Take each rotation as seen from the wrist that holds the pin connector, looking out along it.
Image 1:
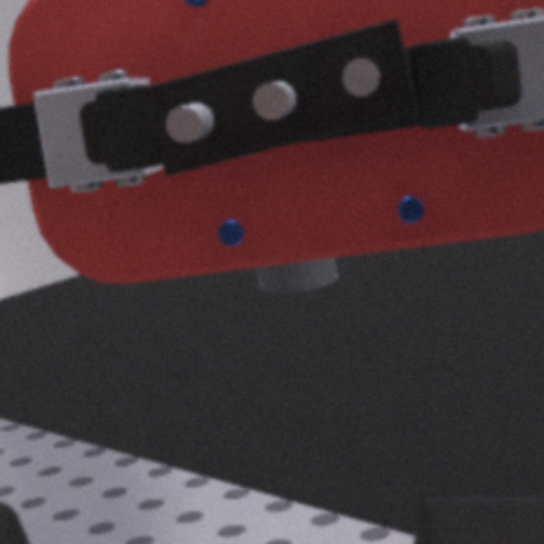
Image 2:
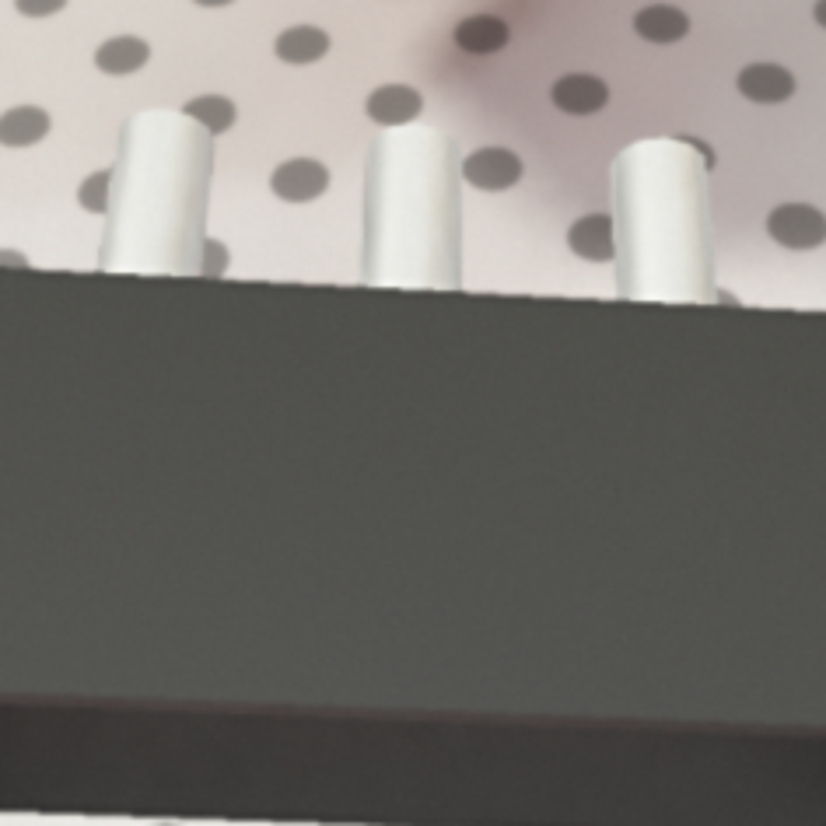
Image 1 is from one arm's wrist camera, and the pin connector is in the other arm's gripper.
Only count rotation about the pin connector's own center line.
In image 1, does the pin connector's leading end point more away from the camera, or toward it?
Toward
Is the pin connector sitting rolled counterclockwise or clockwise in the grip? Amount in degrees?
Clockwise, 7°
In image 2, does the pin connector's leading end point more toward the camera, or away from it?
Away
